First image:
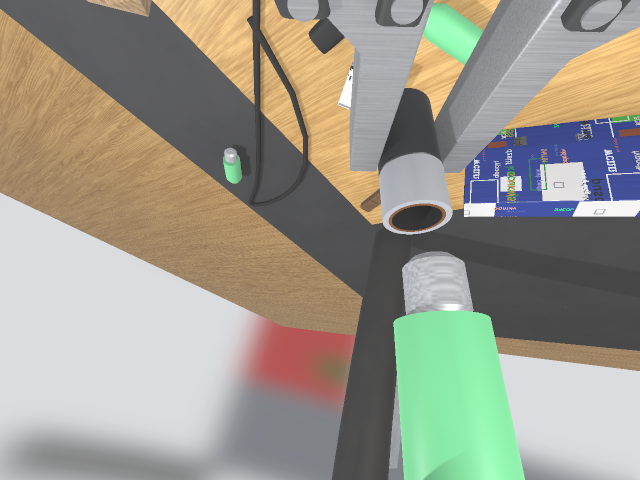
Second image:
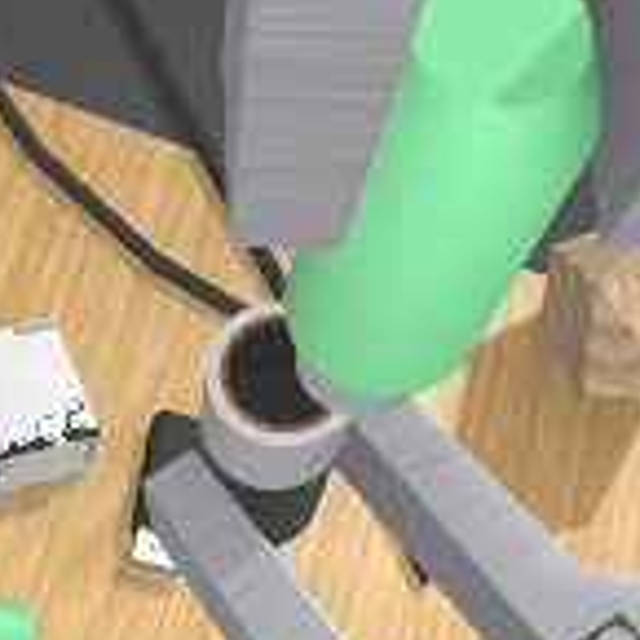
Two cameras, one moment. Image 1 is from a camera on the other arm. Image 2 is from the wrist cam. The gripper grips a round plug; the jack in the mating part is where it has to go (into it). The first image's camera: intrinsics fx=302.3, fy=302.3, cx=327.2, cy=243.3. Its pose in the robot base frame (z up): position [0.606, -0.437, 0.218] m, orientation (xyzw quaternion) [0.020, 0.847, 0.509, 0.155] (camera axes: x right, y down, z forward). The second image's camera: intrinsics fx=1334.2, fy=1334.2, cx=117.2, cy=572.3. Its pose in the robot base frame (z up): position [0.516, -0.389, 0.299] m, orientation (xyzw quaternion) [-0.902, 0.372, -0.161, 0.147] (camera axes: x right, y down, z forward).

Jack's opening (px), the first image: [416, 218]
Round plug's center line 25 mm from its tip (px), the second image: [407, 245]
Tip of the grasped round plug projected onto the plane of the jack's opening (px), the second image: [335, 424]
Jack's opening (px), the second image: [284, 372]
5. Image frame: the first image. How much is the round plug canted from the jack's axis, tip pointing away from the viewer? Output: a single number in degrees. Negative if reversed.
1.4
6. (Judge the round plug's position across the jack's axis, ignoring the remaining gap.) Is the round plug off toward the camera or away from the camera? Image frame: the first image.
toward the camera
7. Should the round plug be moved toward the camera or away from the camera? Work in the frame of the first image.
away from the camera
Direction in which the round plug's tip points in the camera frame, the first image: [0.03, -0.89, 0.45]
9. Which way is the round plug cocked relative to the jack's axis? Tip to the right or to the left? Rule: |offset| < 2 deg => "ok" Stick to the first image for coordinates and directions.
ok
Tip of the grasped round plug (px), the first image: [431, 260]
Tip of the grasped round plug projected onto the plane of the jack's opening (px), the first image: [422, 201]
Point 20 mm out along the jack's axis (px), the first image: [426, 288]
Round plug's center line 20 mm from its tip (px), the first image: [444, 352]
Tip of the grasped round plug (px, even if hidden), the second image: [355, 366]
